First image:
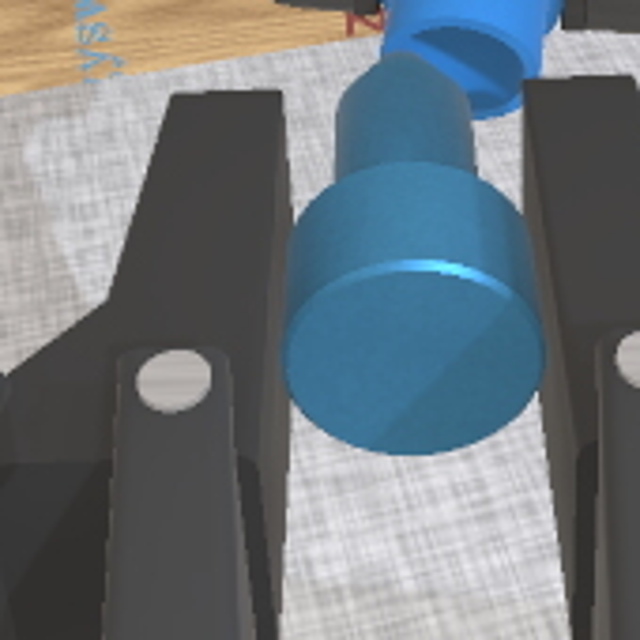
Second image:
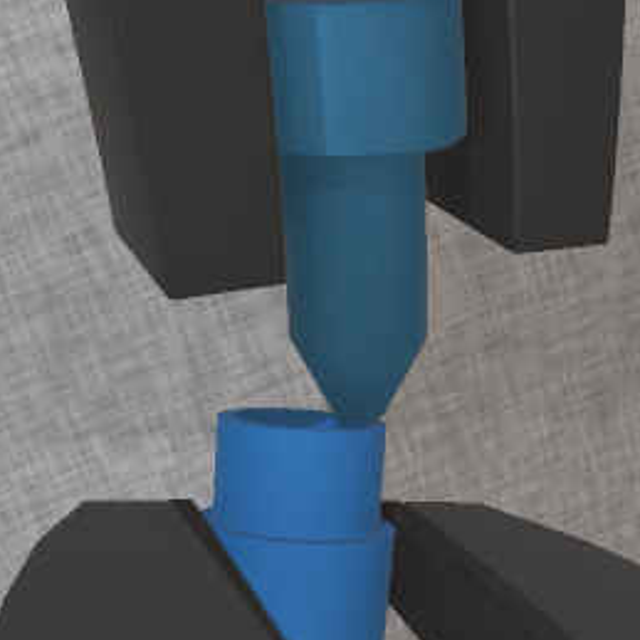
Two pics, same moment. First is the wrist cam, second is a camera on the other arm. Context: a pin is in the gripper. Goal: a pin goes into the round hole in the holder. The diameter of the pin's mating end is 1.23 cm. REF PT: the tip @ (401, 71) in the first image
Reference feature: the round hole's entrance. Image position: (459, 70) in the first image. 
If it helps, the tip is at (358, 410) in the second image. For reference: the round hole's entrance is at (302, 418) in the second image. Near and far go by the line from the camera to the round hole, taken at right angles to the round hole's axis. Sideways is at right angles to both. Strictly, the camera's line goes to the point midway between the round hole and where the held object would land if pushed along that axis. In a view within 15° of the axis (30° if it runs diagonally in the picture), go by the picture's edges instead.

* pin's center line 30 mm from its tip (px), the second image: (346, 72)
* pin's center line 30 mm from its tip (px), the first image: (411, 300)
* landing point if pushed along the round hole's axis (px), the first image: (402, 63)

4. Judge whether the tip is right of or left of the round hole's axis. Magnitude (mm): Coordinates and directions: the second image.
right, 5.1 mm

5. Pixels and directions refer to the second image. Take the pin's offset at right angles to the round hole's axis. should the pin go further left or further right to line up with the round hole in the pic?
further left

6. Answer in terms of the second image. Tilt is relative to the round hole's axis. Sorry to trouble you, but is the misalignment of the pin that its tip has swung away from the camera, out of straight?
Yes

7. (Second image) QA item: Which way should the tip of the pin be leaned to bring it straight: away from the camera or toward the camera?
The tip should be leaned 18° toward the camera.
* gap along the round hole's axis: 0.9 mm

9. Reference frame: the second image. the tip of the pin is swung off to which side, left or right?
right

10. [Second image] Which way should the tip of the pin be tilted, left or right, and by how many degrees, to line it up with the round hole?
Left, 4 degrees
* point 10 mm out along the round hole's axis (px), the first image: (446, 158)
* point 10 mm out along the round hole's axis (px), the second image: (306, 305)
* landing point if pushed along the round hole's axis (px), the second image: (358, 420)
